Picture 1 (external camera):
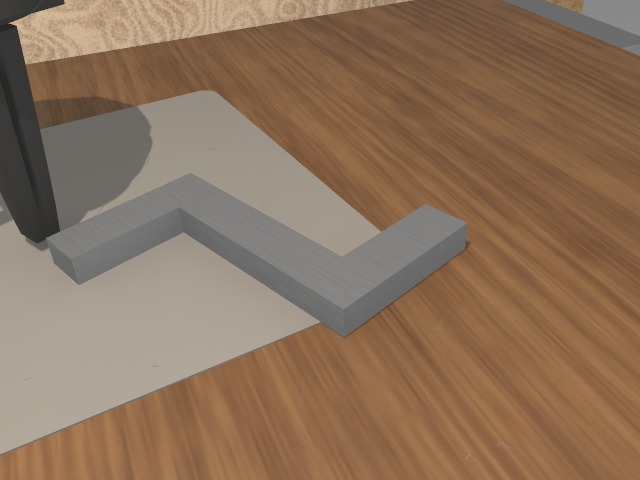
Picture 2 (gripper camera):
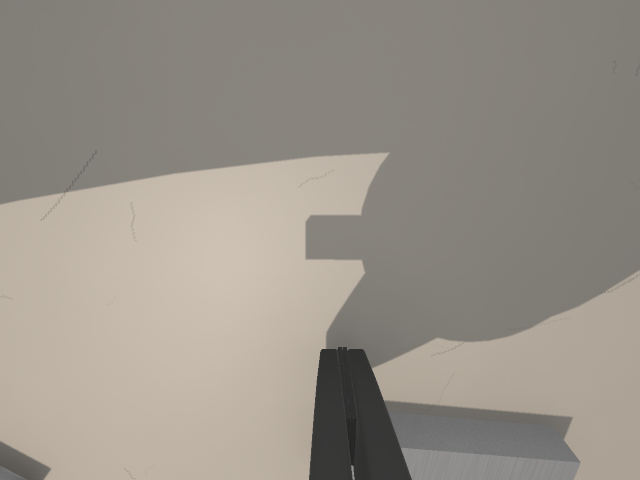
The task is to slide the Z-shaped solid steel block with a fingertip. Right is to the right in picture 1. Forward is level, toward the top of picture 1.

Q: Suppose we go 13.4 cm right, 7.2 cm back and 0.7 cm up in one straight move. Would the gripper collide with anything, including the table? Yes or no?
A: Yes
